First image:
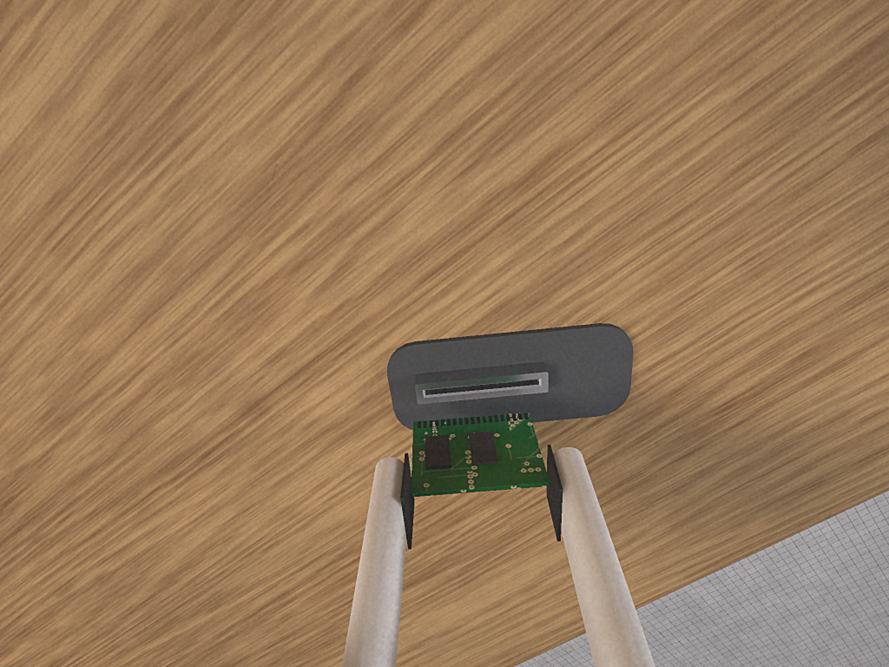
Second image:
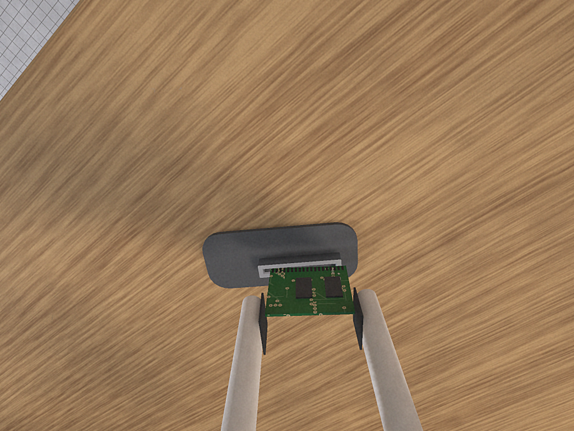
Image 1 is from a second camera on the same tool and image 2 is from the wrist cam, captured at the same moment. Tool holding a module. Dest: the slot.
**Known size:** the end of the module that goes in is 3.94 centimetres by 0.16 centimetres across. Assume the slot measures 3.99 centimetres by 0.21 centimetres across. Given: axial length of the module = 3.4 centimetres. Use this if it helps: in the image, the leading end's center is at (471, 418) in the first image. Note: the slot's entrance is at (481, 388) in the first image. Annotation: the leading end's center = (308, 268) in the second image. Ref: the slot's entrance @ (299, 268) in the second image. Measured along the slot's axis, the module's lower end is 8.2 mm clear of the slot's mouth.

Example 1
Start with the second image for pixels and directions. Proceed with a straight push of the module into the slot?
Not yet. Shift the module 4.4 mm left and 6.5 mm to the far side. Then slide it straight in.
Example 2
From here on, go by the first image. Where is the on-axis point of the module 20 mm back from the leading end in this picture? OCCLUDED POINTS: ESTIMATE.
(476, 458)
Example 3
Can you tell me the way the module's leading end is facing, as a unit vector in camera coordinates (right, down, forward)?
[-0.03, -0.46, 0.89]
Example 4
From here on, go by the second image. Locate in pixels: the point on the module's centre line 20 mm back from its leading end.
(308, 293)
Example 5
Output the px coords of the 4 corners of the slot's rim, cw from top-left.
(264, 270), (335, 264), (335, 267), (264, 273)
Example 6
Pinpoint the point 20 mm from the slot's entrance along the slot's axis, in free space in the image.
(300, 292)
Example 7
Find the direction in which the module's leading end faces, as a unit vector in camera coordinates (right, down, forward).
[0.03, -0.47, 0.88]
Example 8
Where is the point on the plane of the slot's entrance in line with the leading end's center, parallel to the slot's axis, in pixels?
(307, 258)
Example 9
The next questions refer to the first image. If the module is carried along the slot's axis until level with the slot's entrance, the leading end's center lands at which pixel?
(469, 404)
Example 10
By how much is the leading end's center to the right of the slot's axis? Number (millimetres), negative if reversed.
-4.8
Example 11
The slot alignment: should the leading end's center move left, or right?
right
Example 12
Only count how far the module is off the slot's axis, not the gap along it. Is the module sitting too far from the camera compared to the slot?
Yes
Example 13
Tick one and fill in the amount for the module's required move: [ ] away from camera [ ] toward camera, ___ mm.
Toward camera, 6.2 mm
